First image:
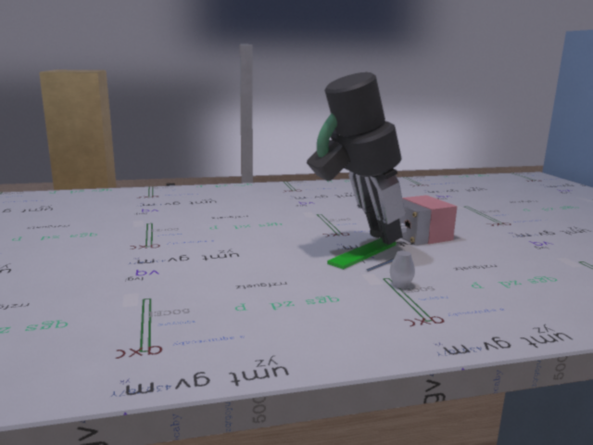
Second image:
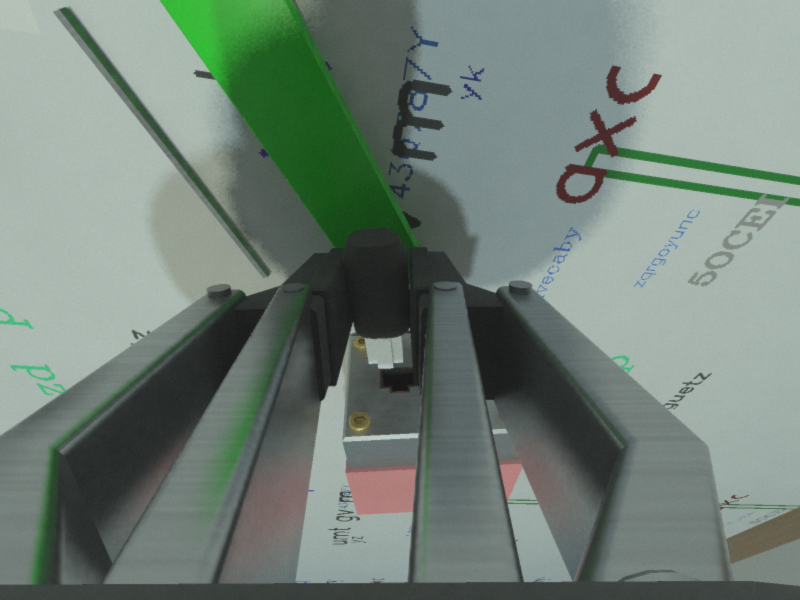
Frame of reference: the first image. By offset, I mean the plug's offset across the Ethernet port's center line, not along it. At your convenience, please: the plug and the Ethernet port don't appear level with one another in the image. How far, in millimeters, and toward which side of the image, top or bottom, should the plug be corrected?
Toward the top, 3.8 mm
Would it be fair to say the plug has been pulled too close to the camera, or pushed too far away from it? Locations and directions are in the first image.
pulled
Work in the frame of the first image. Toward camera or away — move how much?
2.9 mm away from the camera.
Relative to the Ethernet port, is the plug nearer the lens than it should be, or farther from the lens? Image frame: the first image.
Nearer
